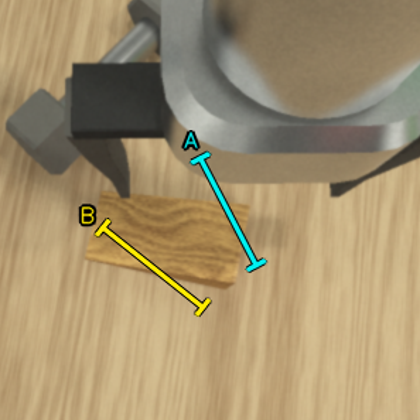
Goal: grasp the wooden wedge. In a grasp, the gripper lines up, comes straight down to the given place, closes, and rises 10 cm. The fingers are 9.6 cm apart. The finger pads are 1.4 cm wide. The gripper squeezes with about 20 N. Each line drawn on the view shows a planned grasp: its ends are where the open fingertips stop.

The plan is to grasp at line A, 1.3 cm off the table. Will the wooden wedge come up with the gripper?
No
